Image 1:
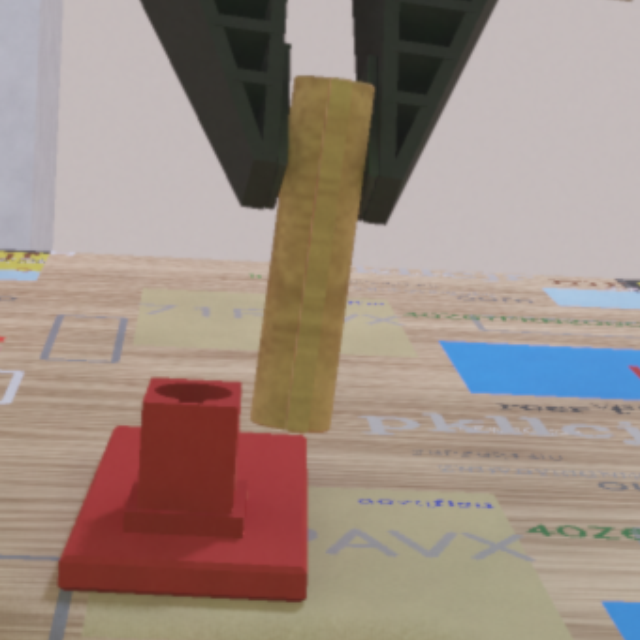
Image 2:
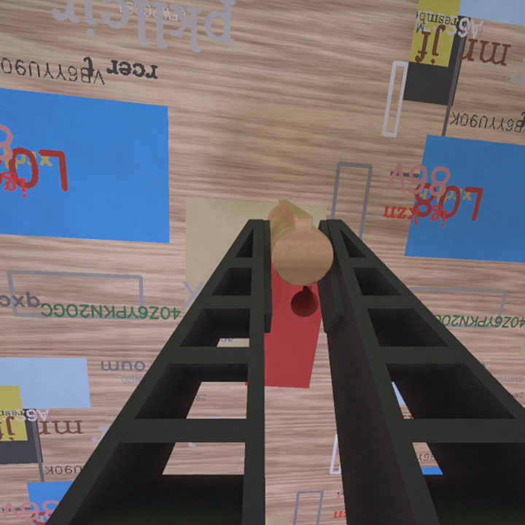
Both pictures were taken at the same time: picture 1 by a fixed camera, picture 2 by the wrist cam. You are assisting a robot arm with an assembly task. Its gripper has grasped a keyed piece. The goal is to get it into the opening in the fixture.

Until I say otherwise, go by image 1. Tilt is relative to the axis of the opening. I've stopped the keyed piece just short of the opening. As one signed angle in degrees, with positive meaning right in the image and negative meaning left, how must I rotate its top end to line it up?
-4°

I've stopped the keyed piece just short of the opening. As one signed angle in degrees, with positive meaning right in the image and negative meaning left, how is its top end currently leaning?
4°

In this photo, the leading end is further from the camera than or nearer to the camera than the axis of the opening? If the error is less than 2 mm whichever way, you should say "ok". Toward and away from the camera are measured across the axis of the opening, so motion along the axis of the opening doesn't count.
nearer

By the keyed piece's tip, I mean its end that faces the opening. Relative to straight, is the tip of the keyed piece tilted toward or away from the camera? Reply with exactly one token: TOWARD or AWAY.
TOWARD

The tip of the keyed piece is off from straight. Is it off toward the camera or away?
toward

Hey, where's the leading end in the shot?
(289, 426)

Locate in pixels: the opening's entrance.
(193, 391)

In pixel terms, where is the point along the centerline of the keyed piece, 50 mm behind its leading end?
(331, 105)

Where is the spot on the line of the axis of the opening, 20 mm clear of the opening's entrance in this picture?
(199, 278)

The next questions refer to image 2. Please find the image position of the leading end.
(281, 220)

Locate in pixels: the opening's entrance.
(304, 303)

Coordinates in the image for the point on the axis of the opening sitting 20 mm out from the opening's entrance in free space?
(318, 322)

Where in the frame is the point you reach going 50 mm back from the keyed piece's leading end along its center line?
(299, 252)

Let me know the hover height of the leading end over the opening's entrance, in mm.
3.7 mm

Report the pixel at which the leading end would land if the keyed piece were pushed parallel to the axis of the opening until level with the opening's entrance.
(280, 219)

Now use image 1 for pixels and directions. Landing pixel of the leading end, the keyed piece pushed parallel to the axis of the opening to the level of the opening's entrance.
(288, 449)
